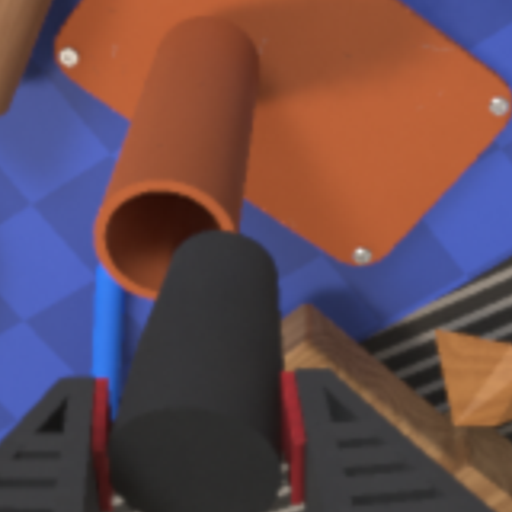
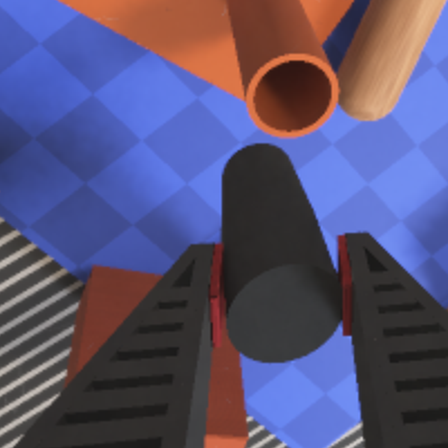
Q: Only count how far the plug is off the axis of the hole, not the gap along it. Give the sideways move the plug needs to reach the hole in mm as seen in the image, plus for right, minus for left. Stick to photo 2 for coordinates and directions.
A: +13.4 mm
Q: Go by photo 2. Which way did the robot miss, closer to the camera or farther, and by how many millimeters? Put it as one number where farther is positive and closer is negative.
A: +5.2 mm
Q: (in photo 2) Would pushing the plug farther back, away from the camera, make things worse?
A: Yes
